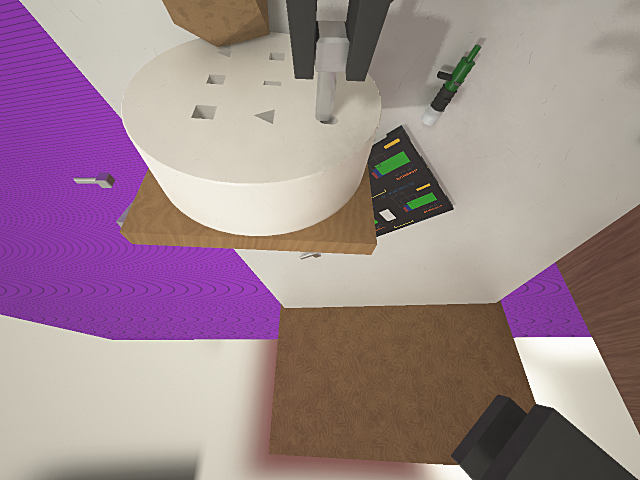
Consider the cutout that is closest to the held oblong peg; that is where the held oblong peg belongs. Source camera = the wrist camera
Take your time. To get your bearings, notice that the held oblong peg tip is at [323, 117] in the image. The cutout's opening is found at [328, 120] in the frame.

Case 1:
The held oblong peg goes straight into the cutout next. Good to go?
Not yet. Tilt the held oblong peg's back end 8° away from the camera, pivoting on its tip. Turn it 5° clockwise, as seen from its back end. Move the held oblong peg 0.0025 m right and 0.0008 m toward the camera. Then slide it straight in.
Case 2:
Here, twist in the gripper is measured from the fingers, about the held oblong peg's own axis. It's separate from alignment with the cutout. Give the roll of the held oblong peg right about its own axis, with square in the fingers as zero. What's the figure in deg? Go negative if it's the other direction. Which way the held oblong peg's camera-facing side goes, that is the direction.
3
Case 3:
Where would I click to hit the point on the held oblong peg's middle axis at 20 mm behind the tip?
[327, 76]
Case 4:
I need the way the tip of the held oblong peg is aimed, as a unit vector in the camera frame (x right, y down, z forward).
[-0.04, 0.38, 0.93]
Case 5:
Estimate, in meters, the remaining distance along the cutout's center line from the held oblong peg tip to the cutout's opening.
0.0005 m
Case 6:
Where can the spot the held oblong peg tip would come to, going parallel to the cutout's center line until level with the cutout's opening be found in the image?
[323, 118]
